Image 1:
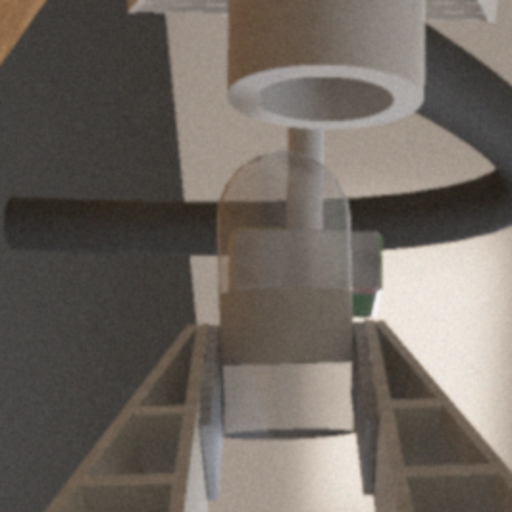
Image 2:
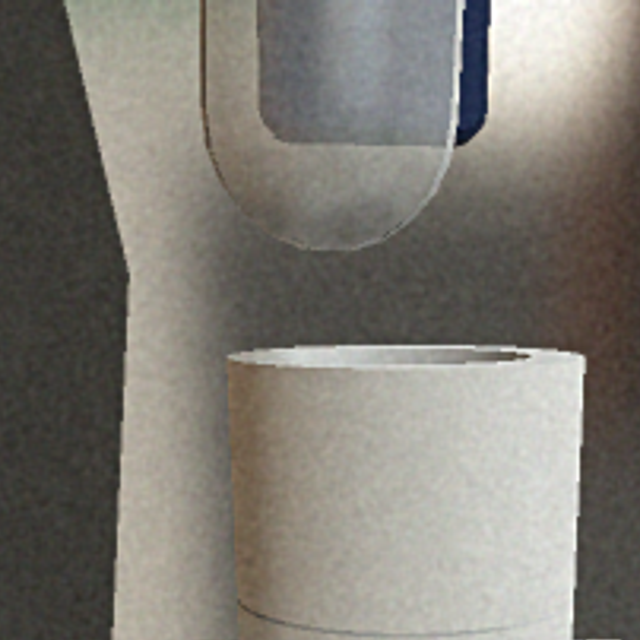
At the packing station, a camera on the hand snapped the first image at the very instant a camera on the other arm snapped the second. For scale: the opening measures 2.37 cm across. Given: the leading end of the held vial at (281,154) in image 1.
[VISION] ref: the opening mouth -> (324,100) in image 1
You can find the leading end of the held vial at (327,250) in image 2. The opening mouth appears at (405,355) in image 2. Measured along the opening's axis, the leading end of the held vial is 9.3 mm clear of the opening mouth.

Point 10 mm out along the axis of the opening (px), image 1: (323,159)
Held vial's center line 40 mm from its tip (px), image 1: (287,388)
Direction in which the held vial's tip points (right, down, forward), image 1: [-0.03, -1.00, 0.01]
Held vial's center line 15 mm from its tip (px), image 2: (330,67)
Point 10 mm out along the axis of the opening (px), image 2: (405,241)
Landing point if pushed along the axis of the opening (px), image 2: (329,355)
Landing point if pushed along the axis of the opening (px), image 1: (282,100)
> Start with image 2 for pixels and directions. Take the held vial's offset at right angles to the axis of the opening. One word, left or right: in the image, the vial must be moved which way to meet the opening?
right
